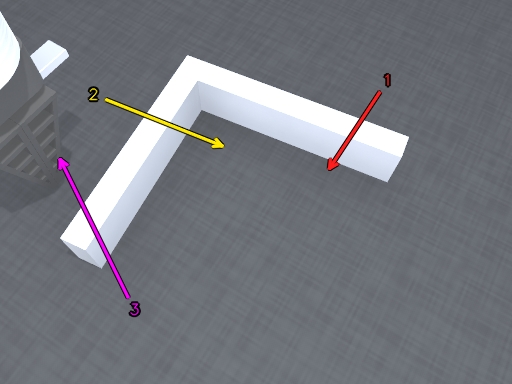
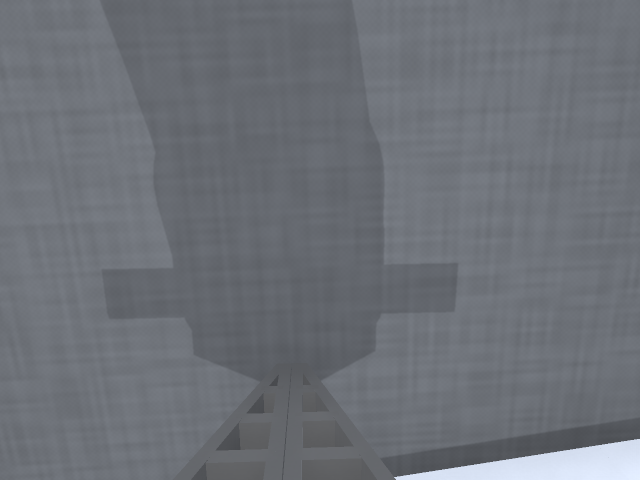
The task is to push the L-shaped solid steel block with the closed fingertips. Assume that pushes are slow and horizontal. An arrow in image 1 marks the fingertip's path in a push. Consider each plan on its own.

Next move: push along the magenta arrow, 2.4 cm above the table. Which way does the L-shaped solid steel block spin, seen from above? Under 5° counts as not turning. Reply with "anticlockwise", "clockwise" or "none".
clockwise

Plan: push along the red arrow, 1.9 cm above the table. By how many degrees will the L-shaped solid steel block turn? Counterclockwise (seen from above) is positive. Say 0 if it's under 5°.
-21
